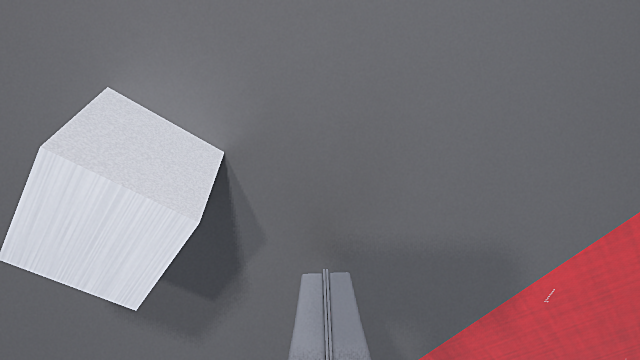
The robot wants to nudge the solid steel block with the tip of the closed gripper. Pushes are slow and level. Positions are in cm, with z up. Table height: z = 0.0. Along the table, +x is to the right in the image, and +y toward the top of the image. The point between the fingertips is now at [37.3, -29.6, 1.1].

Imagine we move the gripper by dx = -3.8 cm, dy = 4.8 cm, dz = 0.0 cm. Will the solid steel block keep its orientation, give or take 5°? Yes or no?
No

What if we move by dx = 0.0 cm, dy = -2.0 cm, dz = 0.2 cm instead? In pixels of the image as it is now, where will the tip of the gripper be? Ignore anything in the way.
[325, 328]

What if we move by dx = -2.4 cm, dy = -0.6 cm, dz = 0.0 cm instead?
[254, 297]

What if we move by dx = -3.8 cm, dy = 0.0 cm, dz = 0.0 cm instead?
[209, 287]

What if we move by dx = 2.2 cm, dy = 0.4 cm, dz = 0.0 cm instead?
[395, 277]
